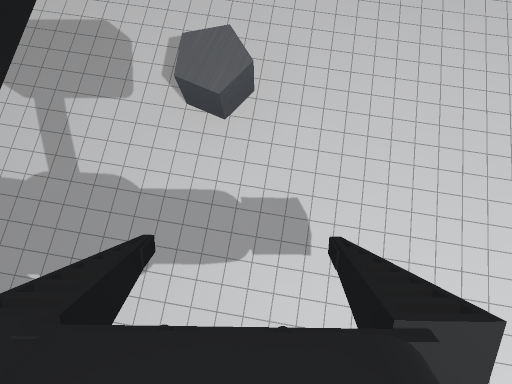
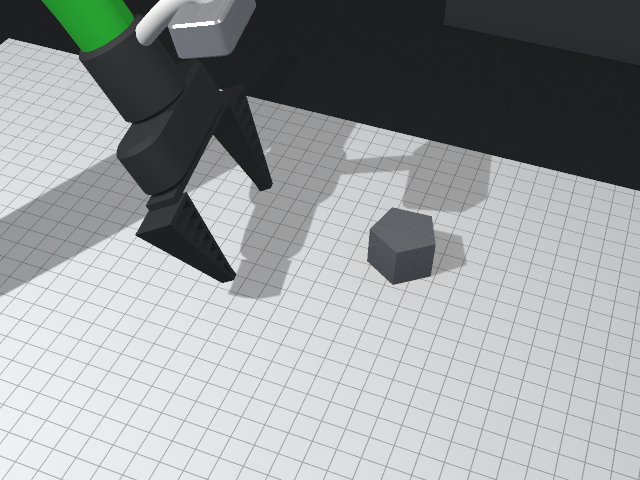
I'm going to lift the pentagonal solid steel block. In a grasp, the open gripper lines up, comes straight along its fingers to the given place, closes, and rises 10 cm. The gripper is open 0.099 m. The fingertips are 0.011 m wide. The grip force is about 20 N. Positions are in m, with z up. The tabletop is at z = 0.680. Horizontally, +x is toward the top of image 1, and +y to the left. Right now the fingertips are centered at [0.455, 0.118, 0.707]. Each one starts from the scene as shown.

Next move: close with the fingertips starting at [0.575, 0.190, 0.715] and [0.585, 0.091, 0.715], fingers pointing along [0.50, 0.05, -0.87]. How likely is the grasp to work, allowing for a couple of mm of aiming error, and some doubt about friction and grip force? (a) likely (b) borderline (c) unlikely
b

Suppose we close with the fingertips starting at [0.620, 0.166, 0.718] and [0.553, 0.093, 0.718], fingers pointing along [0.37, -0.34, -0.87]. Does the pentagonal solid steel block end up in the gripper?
No

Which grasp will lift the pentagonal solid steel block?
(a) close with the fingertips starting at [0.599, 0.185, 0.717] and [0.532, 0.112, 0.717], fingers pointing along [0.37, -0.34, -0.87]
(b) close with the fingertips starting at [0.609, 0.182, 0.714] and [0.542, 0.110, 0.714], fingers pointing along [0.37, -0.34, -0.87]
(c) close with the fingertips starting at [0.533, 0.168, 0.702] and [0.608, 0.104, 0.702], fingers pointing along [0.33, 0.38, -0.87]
(c)

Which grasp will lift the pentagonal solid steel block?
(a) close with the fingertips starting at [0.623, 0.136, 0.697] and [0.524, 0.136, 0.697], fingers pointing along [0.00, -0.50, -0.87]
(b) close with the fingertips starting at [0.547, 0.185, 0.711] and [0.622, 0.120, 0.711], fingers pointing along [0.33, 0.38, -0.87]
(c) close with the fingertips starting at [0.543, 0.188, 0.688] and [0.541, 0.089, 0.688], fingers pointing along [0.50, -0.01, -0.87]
(a)

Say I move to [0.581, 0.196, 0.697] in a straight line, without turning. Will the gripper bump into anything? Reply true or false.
true
